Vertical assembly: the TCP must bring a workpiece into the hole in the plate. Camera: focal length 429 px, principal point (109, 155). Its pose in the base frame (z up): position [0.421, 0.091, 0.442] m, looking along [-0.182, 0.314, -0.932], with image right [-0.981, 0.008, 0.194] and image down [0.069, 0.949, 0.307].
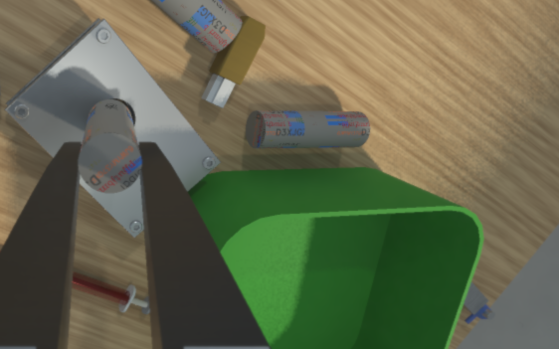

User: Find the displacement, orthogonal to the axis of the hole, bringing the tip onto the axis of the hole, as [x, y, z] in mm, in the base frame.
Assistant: [-2.6, 0.2, 0.0]
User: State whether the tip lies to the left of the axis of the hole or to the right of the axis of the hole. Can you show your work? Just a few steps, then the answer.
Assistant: Tip at (109, 121), hole at (114, 120)
Gap along the axis ≈ 2.2 mm
Pushed straight in, it lands at (109, 120)
Its miss has a component of 5.2 px to the left
Scale that way ≈ 1.99 px/mm
Offset = 5.2 / 1.99 = 2.6 mm
Final answer: Left
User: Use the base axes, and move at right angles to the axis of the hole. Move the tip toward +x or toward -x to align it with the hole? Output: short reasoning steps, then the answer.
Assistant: Move to the right ≈ 2.6 mm, along [-1.00, 0.01, 0.00]
Move toward the bottom of the picture ≈ 0.2 mm, along [0.01, 1.00, 0.00]
x: 2.6 × -1.0 + 0.2 × 0.01 = -2.6 mm
Final answer: -x
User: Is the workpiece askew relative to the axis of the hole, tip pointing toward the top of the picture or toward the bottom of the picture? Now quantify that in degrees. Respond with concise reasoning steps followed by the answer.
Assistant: Tip at (109, 121)
50 mm back along its center line: (109, 150)
If it were straight, that would be at (135, 152)
The difference has a component of 2.8 px toward the top of the picture
At about 2.52 px/mm, that's 2.8 / 2.52 = 1.1 mm
Its back end leans asin(1.1 / 50) = 1° that way, so its tip points toward the bottom of the picture
Final answer: Down, 1°
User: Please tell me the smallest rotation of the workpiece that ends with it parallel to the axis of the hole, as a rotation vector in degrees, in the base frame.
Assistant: [-1, -11, 0]
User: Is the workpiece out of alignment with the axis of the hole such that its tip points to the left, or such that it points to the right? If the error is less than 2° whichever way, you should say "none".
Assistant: Right
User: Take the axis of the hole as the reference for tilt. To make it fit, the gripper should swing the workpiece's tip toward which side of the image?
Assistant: Left
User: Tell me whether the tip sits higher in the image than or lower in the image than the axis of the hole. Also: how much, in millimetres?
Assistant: Higher, 0.2 mm
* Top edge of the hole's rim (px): (114, 98)
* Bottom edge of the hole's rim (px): (114, 141)
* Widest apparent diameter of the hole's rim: 44 px
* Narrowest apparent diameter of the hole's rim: 42 px
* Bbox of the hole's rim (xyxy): [92, 98, 135, 141]
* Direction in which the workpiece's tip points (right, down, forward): [0.00, -0.29, 0.96]
